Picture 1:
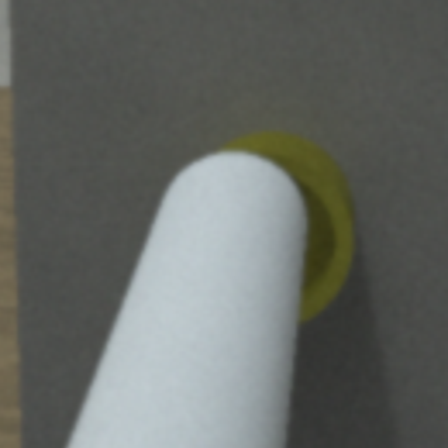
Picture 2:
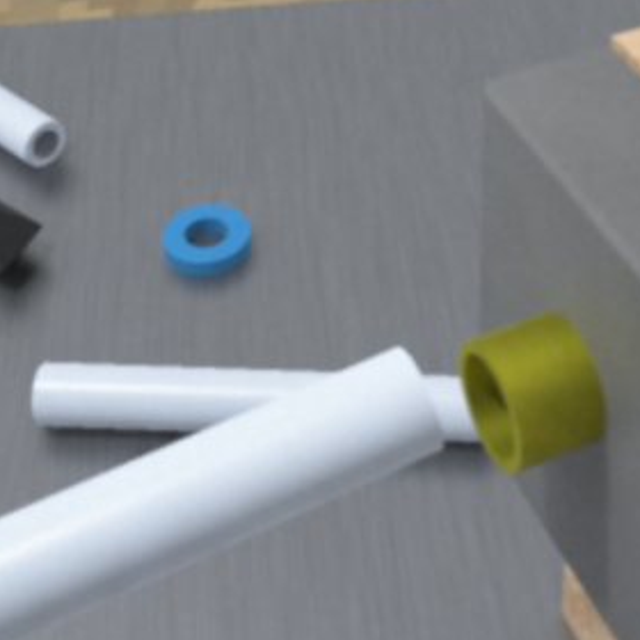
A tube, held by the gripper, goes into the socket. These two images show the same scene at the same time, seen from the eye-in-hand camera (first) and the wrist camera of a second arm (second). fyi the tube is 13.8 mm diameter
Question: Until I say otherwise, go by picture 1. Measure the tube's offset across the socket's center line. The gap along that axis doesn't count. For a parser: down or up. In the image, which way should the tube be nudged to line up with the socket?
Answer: down
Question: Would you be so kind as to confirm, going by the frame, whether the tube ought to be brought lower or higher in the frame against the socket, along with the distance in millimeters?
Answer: Lower, 4.0 mm
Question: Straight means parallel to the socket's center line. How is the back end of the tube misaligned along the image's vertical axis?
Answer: Tilted down
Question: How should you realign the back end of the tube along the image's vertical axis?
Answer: Tilt it up
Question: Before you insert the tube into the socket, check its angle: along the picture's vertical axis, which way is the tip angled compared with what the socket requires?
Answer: Up
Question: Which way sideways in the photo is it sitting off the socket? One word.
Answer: left
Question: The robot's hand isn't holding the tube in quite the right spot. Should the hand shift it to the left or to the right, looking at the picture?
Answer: It should shift it to the right.
